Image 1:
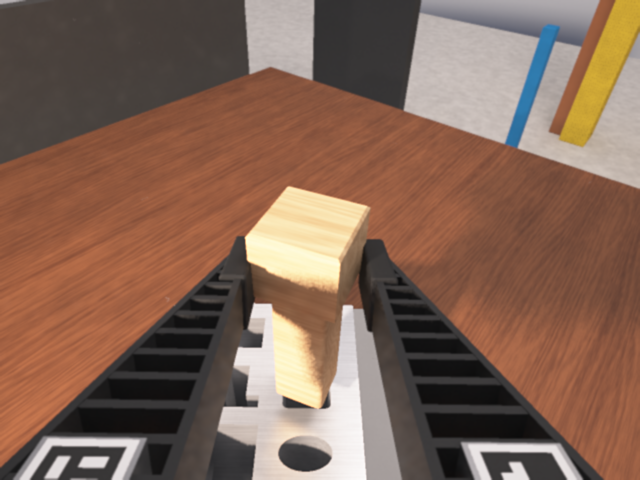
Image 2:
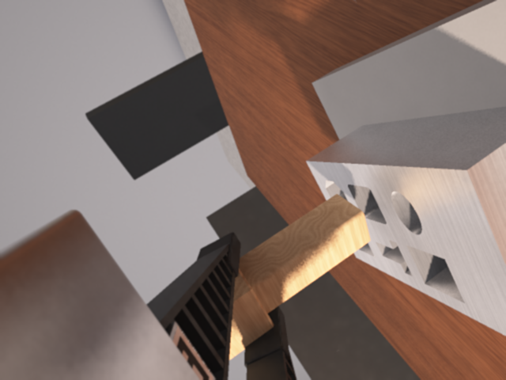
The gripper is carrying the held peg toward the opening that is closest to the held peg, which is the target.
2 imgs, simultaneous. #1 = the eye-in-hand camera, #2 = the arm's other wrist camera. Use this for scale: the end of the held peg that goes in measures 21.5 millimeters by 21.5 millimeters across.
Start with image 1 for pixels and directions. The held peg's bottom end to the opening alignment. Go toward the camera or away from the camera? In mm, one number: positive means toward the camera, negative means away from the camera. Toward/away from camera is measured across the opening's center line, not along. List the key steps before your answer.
Image 1: leading end at (307,380), opening at (307,386)
Image 2: leading end at (352,217), opening at (366,203)
Let g be the gap along the axis, d the offset away from image 1's camera, and s the offset to the right in image 1
s ≈ 0.0 mm
In image 1 it looks 2.6 mm out along the axis: 0.53 g + 0.85 d = 2.6
In image 2 it looks 9.3 mm out along the axis: 0.92 g + 0.36 d - 0.17 s = 9.3
Solving: g = 11.8 mm, d = -4.3 mm
Final answer: -4.3
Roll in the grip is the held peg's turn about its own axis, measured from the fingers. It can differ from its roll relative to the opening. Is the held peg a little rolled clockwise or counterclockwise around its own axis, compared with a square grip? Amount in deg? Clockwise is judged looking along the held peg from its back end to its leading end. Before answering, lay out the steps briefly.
Across its leading end, its midline runs from (285,372) to (329,388)
Square in the fingers, that would run from (282,379) to (331,380)
So it's rolled about 22° clockwise
Final answer: clockwise, 22°
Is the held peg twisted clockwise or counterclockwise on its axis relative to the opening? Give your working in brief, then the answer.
Across its leading end, its midline runs from (285,372) to (329,388)
Matched to the opening, that would run from (282,379) to (331,380)
So it's rolled about 22° clockwise
Final answer: clockwise
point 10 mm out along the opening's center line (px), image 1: (307,374)
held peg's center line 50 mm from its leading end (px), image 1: (309,304)
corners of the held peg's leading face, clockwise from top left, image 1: (294,353), (338,369), (320,409), (274,391)
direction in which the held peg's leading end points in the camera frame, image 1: [-0.03, 0.77, 0.64]
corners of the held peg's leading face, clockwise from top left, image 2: (335,192), (363,211), (371,242), (343,221)
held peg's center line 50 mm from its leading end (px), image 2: (271,273)
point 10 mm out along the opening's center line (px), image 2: (351,213)
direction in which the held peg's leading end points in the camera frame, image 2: [0.83, -0.52, 0.17]
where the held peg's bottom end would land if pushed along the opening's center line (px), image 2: (370,204)
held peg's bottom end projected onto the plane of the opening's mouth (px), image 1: (306,394)
